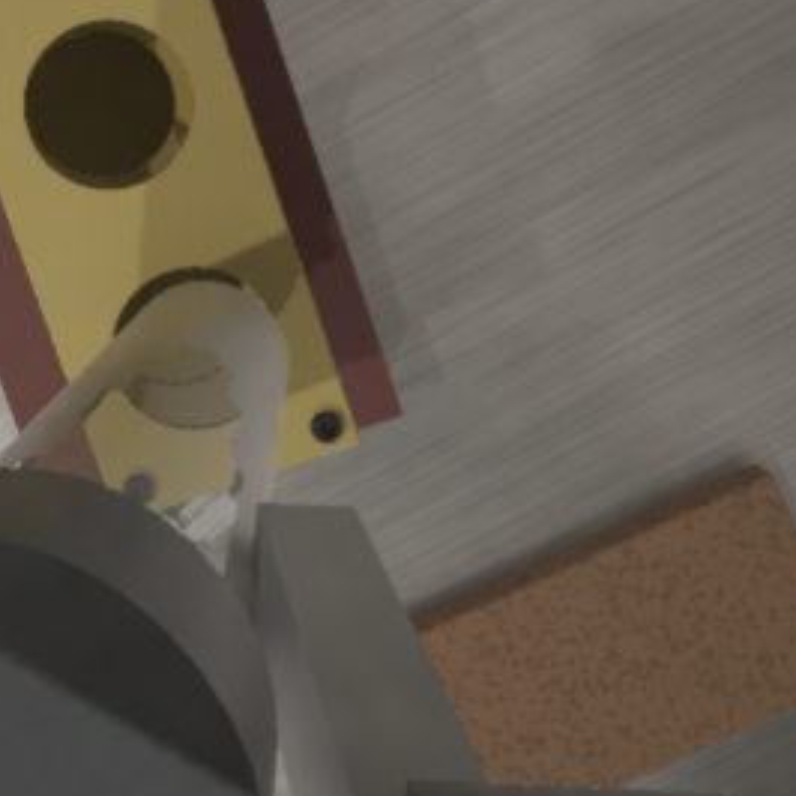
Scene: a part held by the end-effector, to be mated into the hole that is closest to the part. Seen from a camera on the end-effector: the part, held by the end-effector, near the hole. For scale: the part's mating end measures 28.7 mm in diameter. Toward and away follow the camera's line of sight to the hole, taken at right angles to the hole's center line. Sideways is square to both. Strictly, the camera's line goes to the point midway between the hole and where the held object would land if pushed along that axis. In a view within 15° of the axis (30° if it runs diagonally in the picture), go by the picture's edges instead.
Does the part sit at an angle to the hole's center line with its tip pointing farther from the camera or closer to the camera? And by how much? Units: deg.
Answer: 8.4° farther

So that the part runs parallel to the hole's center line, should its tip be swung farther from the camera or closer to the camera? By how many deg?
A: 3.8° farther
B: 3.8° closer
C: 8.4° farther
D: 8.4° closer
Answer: D
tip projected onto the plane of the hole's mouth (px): [199, 345]

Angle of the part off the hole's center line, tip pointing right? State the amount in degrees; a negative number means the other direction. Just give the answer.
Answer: 12.4

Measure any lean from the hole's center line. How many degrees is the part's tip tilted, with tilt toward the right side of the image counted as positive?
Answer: 12.4°
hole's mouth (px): [194, 349]
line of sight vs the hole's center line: 16.4°
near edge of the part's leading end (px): [174, 294]
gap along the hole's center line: 10 mm
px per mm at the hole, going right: 5.3
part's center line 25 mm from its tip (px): [187, 397]
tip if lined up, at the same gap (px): [201, 363]
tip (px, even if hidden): [206, 359]
